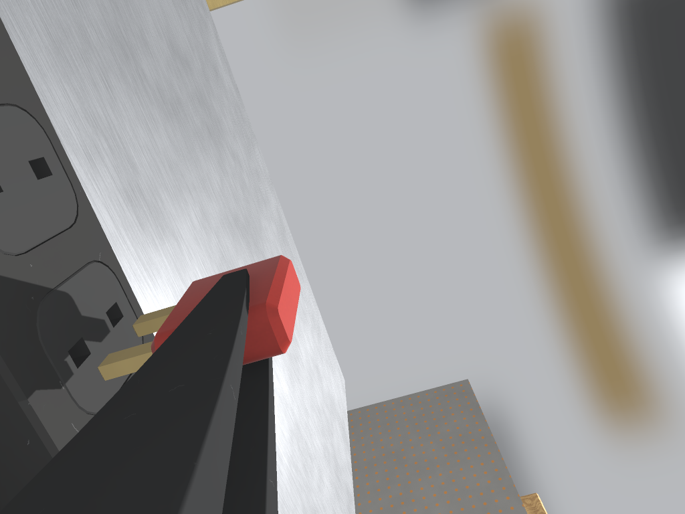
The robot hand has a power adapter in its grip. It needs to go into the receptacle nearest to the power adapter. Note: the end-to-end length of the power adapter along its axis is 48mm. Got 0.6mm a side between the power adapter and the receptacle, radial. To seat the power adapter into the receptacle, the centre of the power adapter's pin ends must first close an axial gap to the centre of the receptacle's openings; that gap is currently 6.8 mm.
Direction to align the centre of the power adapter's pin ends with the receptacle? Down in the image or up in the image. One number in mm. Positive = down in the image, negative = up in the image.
-5
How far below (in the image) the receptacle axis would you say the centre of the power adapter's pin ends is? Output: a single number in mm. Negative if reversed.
5
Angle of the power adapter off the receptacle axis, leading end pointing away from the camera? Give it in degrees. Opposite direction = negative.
1
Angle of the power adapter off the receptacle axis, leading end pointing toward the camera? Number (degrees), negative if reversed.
-1
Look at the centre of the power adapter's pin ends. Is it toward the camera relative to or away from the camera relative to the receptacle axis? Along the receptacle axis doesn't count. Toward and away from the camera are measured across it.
Toward
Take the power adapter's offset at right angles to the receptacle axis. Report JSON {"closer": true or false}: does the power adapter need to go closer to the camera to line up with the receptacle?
{"closer": false}
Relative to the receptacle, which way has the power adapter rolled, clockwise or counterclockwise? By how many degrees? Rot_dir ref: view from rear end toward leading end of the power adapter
0 degrees
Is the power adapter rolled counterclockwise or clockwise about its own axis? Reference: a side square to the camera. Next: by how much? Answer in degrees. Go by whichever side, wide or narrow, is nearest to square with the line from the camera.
Counterclockwise, 22 degrees
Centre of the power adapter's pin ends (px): (122, 345)
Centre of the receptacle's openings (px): (98, 332)
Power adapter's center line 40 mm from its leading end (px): (260, 305)
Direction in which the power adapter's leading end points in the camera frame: [-0.96, 0.28, 0.09]
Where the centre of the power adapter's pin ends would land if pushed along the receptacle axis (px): (99, 352)
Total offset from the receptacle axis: 6 mm
